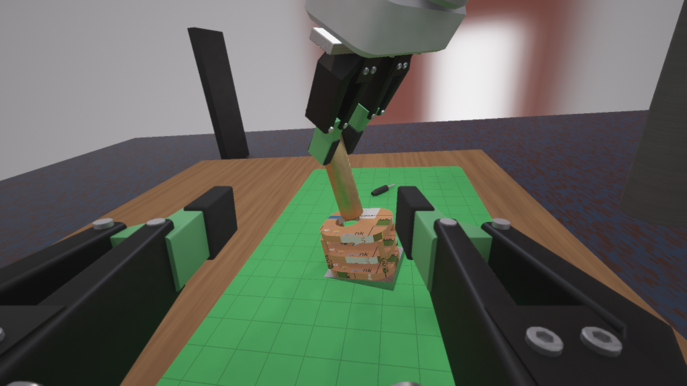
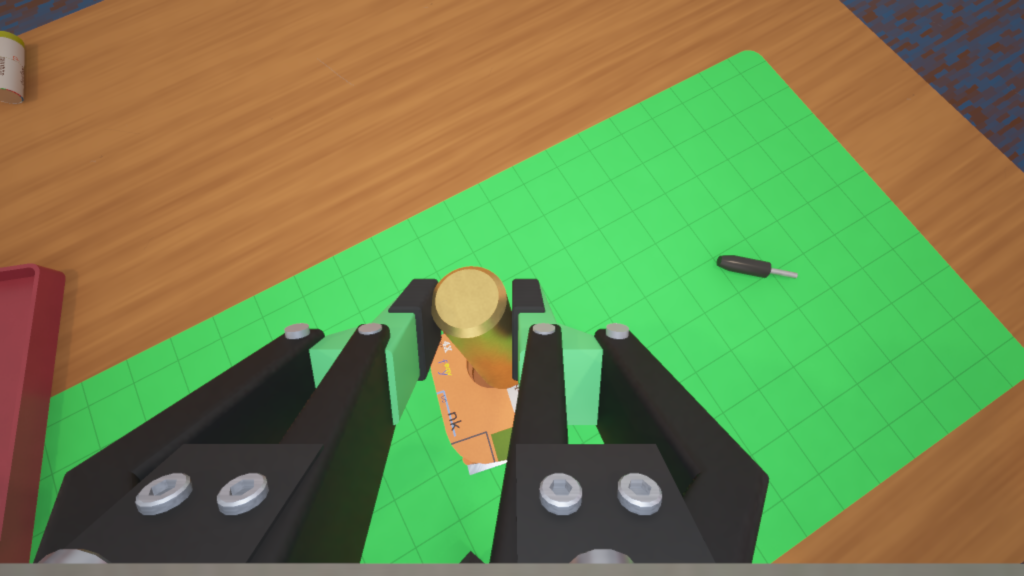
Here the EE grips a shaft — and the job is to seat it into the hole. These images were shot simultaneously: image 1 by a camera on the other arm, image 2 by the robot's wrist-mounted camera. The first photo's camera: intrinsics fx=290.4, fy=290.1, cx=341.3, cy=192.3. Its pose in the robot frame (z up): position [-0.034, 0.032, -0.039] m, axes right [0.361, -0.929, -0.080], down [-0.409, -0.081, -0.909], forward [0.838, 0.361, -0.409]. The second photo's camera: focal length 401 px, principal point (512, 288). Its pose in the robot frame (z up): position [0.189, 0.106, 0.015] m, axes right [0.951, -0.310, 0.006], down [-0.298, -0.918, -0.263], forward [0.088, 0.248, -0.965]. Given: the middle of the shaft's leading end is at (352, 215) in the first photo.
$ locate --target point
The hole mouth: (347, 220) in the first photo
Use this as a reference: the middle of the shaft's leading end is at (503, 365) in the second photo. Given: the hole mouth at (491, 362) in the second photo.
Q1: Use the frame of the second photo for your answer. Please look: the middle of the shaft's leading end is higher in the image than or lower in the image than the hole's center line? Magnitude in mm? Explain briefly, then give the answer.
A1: Tip at (503, 365), hole at (491, 362)
Gap along the axis ≈ 2.7 mm
Pushed straight in, it lands at (504, 367)
Its miss has a component of 4.7 px toward the bottom of the picture
Scale that way ≈ 2.15 px/mm
Offset = 4.7 / 2.15 = 2.2 mm
So: lower, 2.2 mm

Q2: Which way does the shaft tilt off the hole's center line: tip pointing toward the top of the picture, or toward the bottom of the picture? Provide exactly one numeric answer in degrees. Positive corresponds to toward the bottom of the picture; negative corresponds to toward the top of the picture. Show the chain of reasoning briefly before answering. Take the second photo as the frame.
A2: Tip at (503, 365)
50 mm back along its center line: (485, 331)
If it were straight, that would be at (495, 335)
The difference has a component of 3.4 px toward the top of the picture
At about 2.83 px/mm, that's 3.4 / 2.83 = 1.2 mm
Its rear end leans asin(1.2 / 50) = 1° that way, so its tip points toward the bottom of the picture
So: 1

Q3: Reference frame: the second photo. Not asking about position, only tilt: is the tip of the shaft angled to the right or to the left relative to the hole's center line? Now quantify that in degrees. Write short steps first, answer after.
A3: Tip at (503, 365)
50 mm back along its center line: (485, 331)
If it were straight, that would be at (495, 335)
The difference has a component of 10.5 px to the left
At about 2.92 px/mm, that's 10.5 / 2.92 = 3.6 mm
Its rear end leans asin(3.6 / 50) = 4° that way, so its tip points to the right
So: right, 4 deg
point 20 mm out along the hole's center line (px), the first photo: (343, 201)
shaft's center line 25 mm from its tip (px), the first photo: (345, 191)
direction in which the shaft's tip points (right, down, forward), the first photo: [0.27, 0.88, 0.39]
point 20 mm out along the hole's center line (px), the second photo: (487, 352)
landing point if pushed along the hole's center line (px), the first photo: (353, 217)

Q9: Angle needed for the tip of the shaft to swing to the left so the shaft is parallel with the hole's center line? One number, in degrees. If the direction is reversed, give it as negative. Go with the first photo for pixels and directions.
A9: 4

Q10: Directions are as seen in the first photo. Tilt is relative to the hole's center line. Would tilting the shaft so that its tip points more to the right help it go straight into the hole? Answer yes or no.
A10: no
